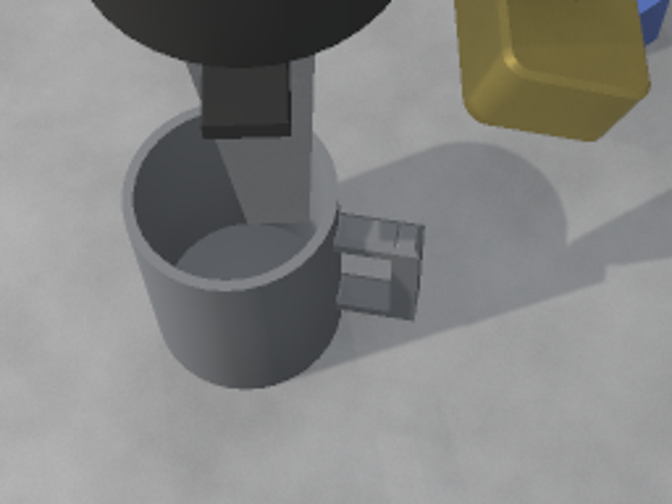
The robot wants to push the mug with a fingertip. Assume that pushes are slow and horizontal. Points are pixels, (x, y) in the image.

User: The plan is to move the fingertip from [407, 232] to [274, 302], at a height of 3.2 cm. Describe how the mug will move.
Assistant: It slides, and turns clockwise by about 25° (seen from above).
